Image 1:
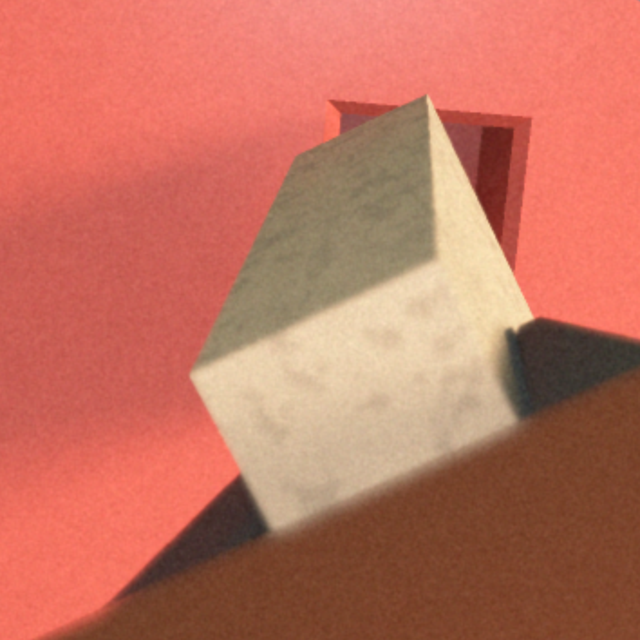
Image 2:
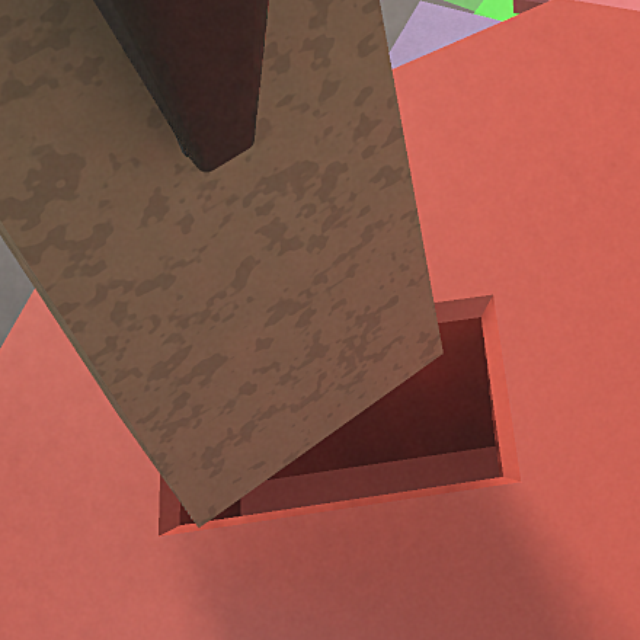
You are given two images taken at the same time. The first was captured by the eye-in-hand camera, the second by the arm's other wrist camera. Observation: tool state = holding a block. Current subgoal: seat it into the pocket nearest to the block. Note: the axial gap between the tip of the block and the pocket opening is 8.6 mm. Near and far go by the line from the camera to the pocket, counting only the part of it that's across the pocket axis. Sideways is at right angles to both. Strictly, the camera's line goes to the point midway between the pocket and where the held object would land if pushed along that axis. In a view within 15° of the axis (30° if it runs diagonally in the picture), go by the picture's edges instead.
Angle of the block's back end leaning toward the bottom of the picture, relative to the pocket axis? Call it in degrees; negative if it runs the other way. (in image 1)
-1
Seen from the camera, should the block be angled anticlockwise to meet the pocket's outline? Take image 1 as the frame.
No
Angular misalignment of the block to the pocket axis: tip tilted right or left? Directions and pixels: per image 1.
Right
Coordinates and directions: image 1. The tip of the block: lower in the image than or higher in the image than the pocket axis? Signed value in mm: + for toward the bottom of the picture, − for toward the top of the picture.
-5
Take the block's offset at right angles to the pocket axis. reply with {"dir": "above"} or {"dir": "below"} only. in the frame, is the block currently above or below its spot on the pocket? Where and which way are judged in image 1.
{"dir": "above"}
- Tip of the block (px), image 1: [418, 243]
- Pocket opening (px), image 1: [414, 265]
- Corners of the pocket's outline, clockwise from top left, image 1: [340, 115], [515, 130], [484, 407], [317, 394]
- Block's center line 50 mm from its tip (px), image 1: [420, 367]
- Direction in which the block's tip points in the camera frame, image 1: [0.00, -0.21, 0.98]
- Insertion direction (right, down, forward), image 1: [-0.05, -0.22, 0.97]
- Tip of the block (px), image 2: [282, 382]
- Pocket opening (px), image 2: [336, 408]
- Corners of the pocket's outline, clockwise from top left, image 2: [179, 350], [480, 309], [502, 469], [175, 518]
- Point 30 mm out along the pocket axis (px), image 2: [295, 274]
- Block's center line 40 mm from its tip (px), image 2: [206, 194]
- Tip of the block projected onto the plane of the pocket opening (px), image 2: [294, 417]
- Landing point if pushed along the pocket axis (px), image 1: [415, 227]
